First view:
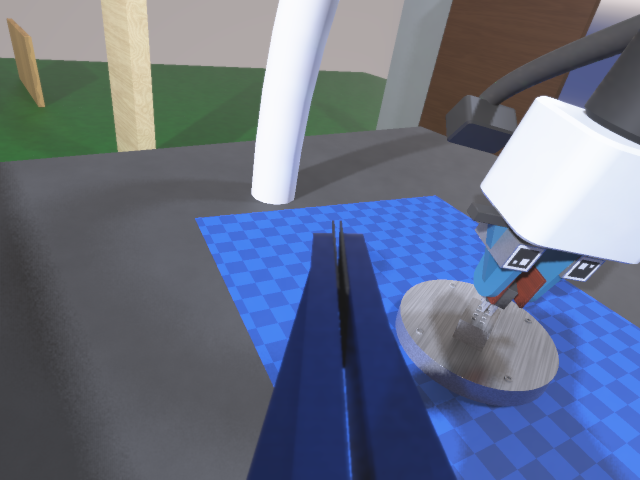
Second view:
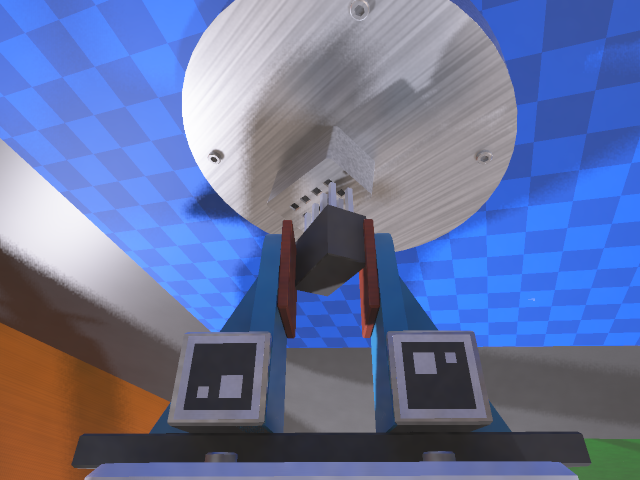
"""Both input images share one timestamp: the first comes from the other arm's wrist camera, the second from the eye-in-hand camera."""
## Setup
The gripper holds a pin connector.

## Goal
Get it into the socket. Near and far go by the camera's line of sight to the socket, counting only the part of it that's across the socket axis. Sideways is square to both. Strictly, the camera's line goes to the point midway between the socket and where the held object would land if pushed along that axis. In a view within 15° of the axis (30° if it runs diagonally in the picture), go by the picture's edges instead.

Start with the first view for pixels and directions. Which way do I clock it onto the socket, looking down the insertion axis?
Clockwise

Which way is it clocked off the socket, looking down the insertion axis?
Counterclockwise

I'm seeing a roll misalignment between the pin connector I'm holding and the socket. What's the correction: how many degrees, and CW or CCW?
16° CW

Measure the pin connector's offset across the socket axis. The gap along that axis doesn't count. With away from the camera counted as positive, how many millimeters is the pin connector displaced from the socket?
5.2 mm

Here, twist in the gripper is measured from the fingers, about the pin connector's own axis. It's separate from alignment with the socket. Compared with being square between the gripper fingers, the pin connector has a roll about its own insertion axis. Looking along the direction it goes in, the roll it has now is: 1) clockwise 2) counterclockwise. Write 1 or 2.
1

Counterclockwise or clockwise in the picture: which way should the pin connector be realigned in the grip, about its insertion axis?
counterclockwise

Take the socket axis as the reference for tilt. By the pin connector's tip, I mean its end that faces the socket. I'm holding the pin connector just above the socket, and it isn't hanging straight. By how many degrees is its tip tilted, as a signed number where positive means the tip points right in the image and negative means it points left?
-11°

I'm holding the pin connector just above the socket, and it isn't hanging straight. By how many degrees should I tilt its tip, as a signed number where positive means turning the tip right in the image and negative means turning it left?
11°

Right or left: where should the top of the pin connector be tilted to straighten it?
left
